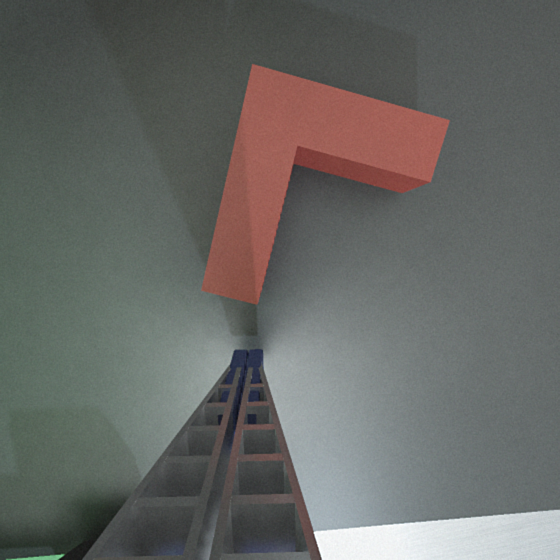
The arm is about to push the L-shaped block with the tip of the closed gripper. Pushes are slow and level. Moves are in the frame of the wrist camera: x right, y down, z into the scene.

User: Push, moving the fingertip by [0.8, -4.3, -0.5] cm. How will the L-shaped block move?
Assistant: It slides along with almost no turn.
